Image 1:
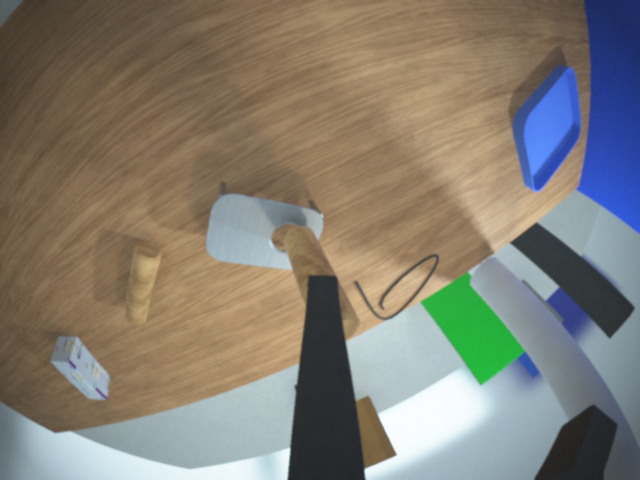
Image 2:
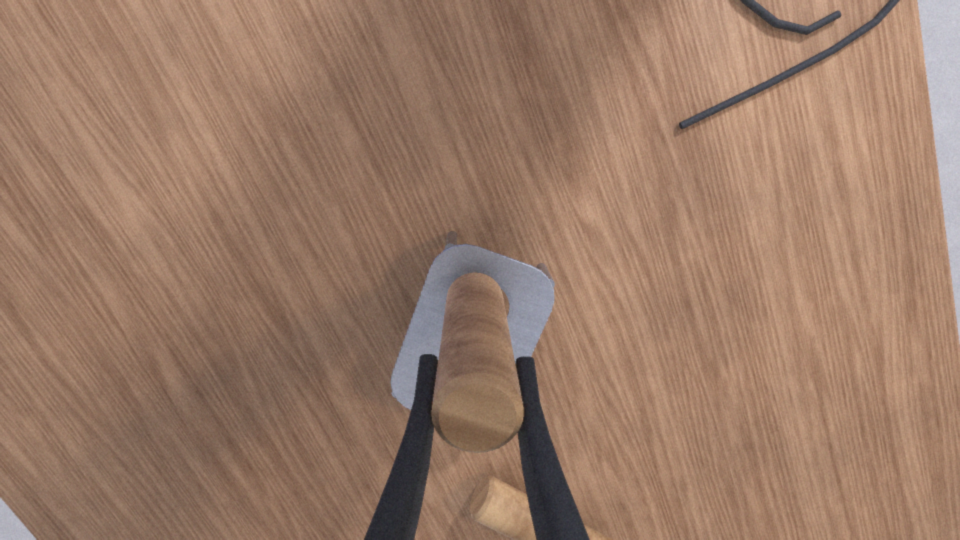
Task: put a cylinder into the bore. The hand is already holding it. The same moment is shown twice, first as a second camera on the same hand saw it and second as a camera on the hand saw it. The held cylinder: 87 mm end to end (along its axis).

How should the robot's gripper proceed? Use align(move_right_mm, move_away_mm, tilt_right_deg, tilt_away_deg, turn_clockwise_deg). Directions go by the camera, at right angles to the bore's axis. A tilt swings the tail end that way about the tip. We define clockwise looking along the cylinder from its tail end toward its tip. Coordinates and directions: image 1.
align(-8.1, 1.3, 0, 0, 0)
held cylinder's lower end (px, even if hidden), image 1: (298, 238)
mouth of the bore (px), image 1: (287, 238)
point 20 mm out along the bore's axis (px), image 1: (292, 253)
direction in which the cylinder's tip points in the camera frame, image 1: [-0.30, -0.55, 0.78]
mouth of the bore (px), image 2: (482, 308)
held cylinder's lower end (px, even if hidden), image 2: (474, 297)
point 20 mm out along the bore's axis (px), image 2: (483, 326)
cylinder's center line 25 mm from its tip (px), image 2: (475, 321)
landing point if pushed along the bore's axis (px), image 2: (474, 292)
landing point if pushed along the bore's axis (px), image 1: (296, 233)
